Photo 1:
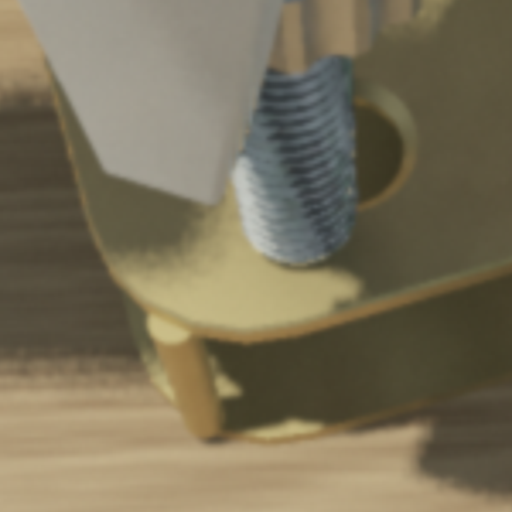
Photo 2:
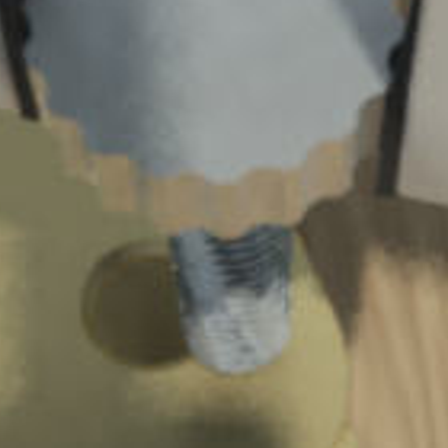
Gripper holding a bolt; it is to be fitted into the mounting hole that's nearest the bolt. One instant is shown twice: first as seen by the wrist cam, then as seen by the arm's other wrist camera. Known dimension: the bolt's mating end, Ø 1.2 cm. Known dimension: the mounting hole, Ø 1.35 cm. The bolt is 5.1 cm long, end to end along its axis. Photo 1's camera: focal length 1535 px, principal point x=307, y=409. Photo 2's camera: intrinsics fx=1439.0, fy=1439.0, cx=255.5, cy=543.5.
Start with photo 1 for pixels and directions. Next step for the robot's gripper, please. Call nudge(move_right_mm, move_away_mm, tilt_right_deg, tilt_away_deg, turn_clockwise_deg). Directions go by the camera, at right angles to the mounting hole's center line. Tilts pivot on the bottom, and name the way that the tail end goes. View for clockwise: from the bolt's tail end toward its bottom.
nudge(4.8, 8.6, 0, -2, 0)
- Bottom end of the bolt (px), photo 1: x=299, y=215
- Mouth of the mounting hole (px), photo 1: x=339, y=144
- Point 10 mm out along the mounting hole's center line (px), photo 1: x=335, y=90
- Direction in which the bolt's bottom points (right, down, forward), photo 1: [0.05, 0.40, 0.92]
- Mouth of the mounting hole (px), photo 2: x=153, y=303
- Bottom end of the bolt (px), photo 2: x=237, y=325
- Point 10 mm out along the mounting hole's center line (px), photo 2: x=148, y=258
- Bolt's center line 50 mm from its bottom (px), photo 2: x=213, y=27
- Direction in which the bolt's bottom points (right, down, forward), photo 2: [0.02, 0.31, 0.95]
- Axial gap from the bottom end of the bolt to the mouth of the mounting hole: 0.13 cm
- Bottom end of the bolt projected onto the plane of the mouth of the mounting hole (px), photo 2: x=237, y=330
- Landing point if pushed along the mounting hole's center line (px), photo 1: x=300, y=221
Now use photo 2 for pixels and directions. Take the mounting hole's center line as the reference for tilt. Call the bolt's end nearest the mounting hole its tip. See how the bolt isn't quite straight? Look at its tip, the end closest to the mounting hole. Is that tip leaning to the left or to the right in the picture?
Right
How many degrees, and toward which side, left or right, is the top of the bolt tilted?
2.2 degrees, left
